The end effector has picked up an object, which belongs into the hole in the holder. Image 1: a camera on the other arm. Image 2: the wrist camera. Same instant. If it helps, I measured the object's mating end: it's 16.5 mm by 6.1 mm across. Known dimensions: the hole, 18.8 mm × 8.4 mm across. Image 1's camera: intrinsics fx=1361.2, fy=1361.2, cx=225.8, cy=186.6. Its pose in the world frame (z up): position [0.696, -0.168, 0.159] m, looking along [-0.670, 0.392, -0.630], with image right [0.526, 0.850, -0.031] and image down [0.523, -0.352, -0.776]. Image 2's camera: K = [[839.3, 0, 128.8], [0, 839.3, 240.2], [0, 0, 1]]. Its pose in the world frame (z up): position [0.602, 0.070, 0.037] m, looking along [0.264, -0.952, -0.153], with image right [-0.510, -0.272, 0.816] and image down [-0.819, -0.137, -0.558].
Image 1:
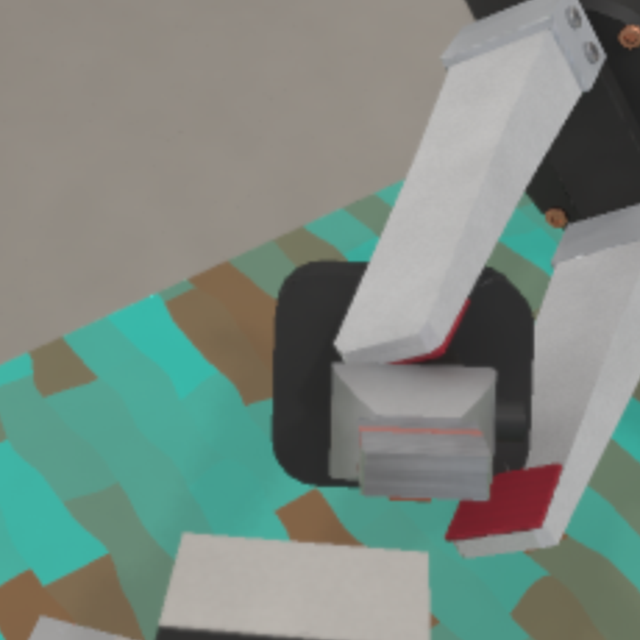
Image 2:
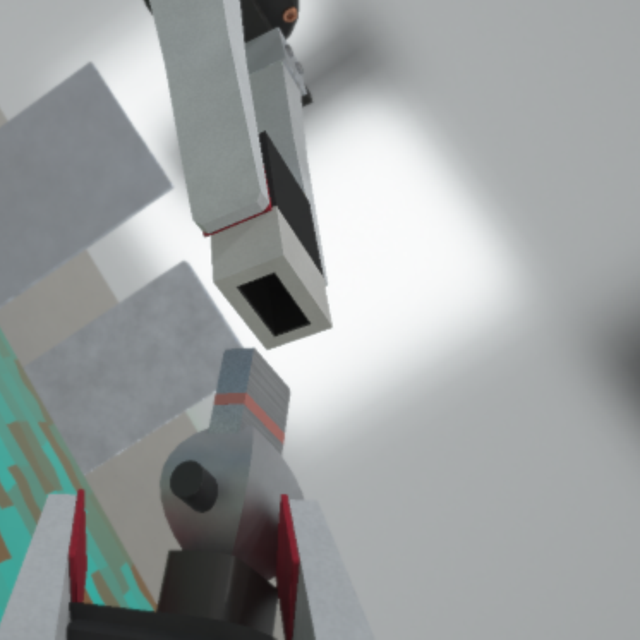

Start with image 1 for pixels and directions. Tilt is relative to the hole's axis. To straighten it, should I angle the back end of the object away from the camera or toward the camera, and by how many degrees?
Toward the camera, 16 degrees
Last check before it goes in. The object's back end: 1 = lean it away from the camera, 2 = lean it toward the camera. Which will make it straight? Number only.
2
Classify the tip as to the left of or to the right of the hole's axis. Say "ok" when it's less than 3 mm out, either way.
Right
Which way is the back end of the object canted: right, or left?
It's canted left.
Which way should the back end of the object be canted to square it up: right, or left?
It should be canted right.
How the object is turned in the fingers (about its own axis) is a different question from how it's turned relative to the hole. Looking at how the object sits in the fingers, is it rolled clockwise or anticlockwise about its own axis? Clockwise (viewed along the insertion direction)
Anticlockwise
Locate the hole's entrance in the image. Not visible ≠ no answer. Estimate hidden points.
x=302, y=604
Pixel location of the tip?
x=426, y=476
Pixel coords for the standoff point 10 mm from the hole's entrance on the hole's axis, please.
x=309, y=549
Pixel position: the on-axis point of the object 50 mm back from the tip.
x=401, y=383
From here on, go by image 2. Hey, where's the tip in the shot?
x=258, y=368
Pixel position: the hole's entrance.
x=274, y=305
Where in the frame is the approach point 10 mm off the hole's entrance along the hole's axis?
x=279, y=341
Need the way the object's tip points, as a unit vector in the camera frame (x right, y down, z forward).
[0.23, -0.80, 0.55]
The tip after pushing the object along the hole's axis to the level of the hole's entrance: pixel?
x=248, y=267
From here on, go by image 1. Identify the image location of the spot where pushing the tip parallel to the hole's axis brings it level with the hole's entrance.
x=427, y=612
